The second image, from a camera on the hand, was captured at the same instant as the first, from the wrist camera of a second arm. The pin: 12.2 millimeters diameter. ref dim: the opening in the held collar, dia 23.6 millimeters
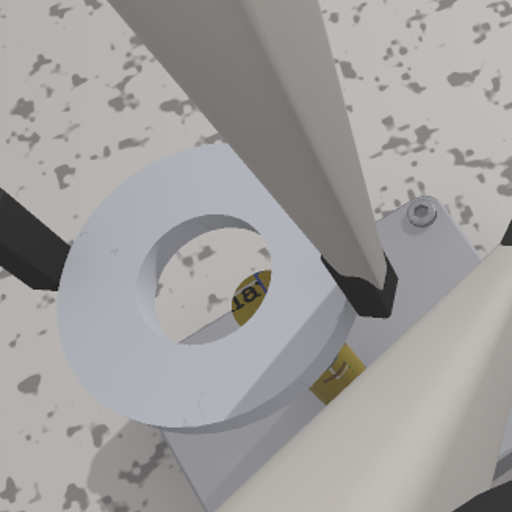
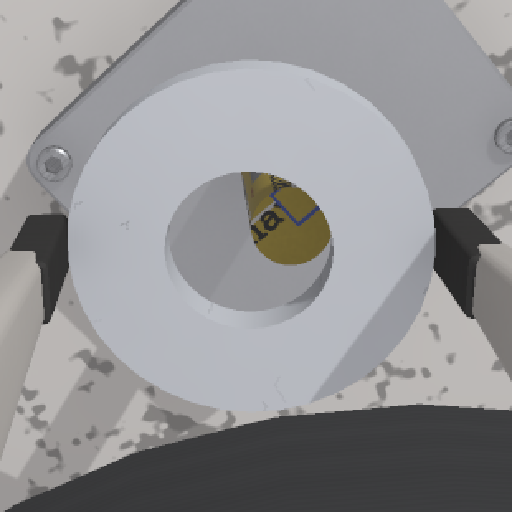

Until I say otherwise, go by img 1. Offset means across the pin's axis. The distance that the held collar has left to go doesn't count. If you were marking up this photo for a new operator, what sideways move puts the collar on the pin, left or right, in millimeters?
Right, 6.5 mm
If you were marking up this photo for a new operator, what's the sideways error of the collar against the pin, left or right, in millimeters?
Left, 6.5 mm
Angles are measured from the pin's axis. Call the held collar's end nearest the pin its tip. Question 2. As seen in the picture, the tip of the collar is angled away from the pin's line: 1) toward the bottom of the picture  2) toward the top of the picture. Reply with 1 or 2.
2
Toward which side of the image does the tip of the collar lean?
Right
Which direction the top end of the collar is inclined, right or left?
It is inclined to the left.
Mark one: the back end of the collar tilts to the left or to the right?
left
